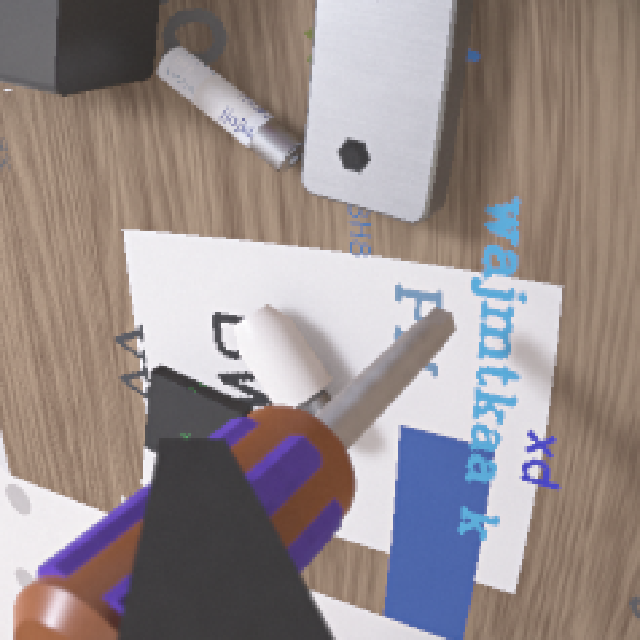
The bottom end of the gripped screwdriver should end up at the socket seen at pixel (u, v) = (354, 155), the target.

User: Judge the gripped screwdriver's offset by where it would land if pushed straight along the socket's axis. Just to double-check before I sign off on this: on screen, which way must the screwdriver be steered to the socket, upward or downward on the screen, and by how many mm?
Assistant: Upward, 32 mm
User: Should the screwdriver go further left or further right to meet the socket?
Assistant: left
